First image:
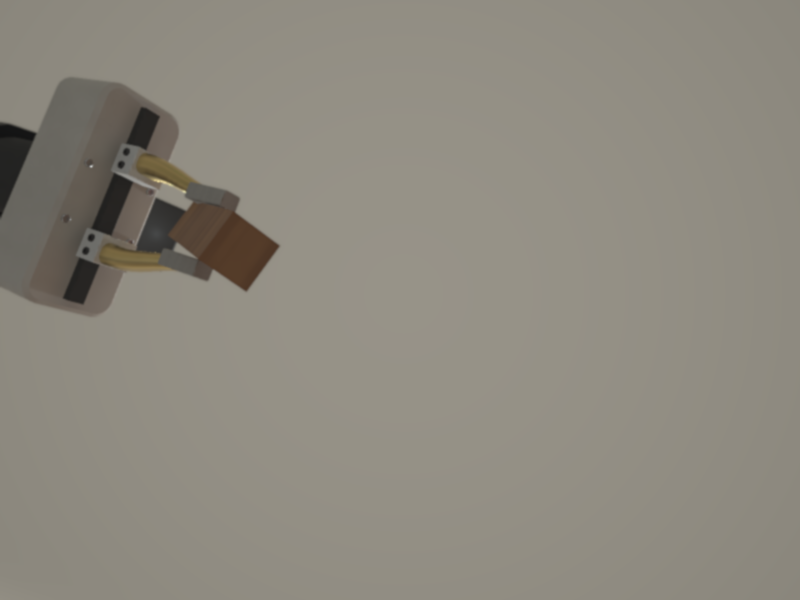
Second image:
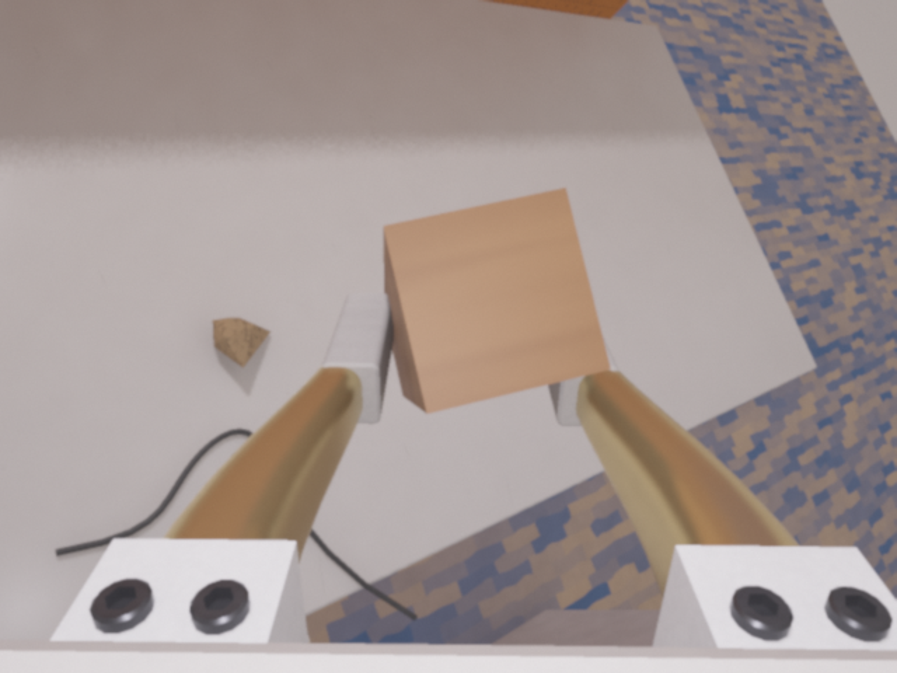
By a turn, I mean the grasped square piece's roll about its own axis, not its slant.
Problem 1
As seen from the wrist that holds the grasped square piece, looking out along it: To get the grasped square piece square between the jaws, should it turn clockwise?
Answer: Yes
